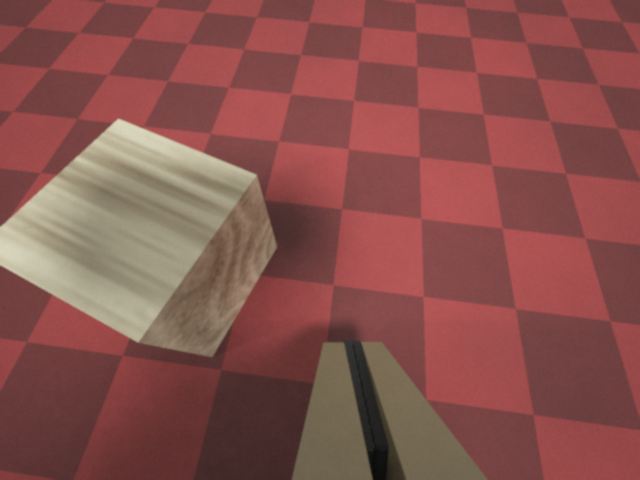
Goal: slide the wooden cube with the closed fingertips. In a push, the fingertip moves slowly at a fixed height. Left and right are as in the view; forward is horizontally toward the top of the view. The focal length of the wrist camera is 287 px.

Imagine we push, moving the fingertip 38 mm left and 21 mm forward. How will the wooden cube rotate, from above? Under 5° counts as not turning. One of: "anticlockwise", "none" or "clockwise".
none

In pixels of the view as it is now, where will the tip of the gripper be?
(220, 282)

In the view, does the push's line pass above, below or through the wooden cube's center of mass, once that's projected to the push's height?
Through it
